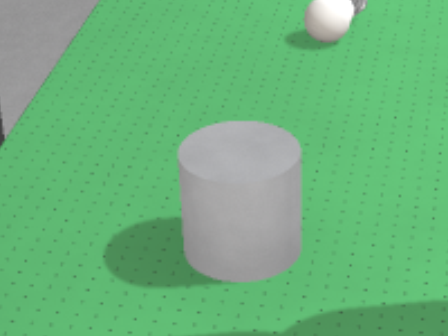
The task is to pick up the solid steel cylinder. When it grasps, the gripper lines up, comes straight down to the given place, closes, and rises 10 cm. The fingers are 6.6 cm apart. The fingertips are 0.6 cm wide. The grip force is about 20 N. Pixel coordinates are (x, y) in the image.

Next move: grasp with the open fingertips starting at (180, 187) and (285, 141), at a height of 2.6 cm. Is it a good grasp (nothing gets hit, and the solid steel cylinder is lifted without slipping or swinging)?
No
